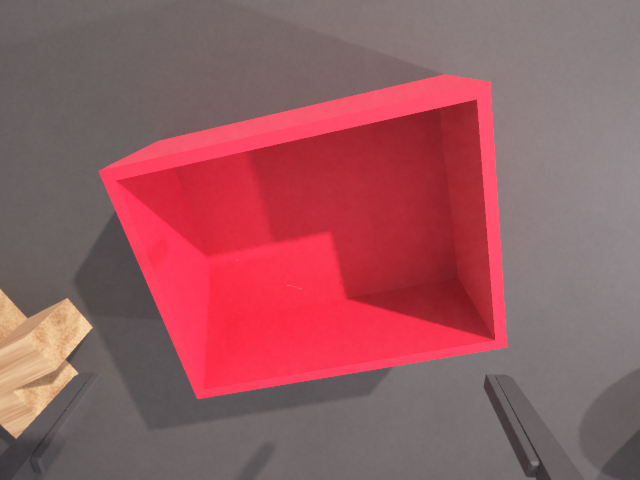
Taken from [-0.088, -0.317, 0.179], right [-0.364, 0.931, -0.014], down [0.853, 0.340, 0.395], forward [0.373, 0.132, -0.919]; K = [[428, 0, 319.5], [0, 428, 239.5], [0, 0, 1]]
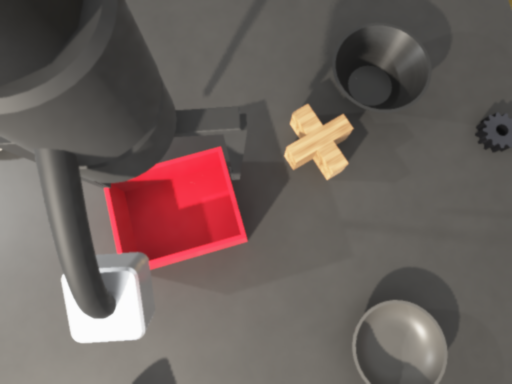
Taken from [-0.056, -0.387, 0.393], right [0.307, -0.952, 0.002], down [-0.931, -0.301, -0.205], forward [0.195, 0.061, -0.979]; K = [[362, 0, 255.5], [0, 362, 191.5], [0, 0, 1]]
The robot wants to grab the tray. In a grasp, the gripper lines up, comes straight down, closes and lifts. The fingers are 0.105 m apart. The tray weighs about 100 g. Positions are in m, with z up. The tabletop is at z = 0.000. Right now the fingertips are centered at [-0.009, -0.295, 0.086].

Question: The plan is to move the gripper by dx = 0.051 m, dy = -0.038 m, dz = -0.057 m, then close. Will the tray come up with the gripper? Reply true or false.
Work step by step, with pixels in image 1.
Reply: Open fingertips: [57, 347] and [299, 348]
Their height above the table: 0.029 m
Way in: a finger hits the tray at [300, 378].
Answer: false

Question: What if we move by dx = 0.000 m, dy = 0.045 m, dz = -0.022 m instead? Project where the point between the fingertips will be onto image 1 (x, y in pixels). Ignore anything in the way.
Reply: [422, 373]

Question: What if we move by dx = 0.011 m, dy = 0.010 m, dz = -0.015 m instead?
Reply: [313, 381]

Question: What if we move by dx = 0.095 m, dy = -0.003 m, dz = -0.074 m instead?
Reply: [234, 413]
